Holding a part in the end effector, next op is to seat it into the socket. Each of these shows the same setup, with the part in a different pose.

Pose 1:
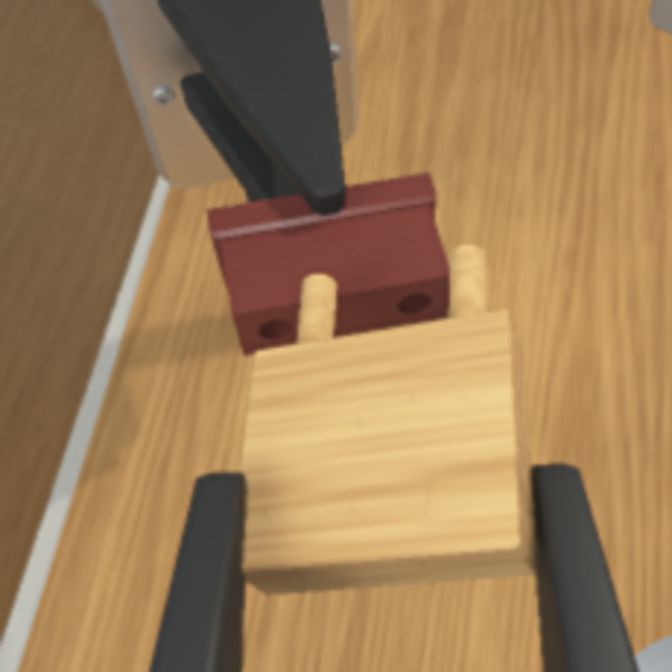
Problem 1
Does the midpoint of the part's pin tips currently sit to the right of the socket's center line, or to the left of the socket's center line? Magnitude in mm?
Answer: 9.8 mm right

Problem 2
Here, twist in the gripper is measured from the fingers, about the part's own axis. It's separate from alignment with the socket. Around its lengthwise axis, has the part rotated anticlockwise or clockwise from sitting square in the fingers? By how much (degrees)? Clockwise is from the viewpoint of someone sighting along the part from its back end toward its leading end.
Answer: 19 deg anticlockwise

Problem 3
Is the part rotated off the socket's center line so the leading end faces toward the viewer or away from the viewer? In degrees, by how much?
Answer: 2 deg away

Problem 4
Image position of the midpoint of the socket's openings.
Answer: (345, 316)

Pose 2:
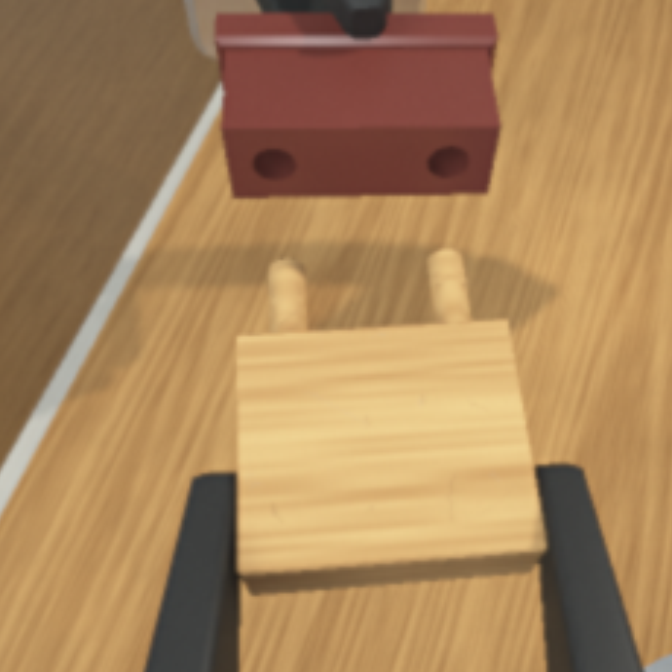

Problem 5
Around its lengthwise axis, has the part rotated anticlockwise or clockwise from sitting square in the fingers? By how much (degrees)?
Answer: 1 deg clockwise

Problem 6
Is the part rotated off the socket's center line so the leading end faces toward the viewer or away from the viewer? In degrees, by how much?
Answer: 3 deg toward

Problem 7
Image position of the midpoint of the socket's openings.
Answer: (362, 163)
